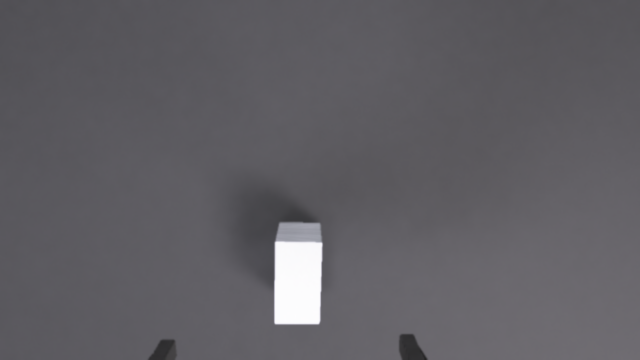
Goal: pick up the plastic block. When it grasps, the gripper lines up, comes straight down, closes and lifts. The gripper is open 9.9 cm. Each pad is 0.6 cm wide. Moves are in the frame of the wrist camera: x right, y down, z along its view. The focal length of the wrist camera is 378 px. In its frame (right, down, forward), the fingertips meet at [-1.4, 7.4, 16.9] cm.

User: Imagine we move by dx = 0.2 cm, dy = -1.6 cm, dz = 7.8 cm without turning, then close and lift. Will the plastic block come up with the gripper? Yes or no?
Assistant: Yes

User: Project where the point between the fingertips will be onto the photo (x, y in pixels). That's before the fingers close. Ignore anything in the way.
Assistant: [302, 267]

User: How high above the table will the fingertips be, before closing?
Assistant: 0.7 cm
